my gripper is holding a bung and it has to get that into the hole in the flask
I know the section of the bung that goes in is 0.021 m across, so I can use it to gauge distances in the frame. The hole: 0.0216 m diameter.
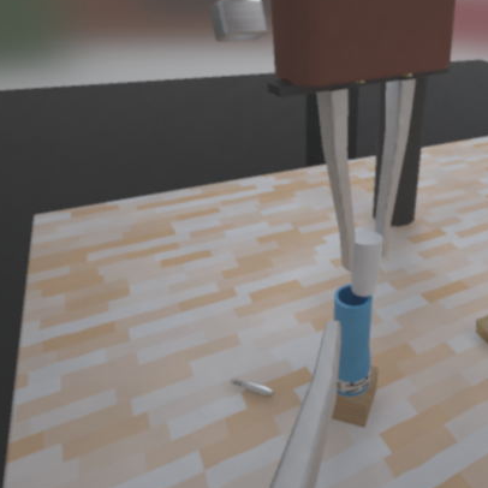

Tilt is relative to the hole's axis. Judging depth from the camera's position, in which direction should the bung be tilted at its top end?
Toward the camera's position
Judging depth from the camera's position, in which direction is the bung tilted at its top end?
Away from the camera's position
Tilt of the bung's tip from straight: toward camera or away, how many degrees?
Toward, 7°
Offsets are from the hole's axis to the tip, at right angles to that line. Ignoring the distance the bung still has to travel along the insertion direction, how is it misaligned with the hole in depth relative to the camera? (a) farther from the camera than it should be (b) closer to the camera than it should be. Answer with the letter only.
a
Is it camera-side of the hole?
No.
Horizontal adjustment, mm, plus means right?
-7 mm
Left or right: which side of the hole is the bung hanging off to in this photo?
right
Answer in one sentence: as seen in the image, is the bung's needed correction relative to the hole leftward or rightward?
Its needed correction is leftward.
